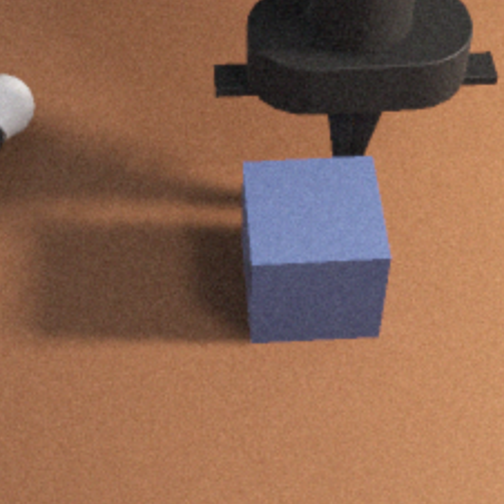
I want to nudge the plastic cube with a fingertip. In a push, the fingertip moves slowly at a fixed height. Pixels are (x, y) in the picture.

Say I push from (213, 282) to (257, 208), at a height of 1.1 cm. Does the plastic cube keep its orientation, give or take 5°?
No.
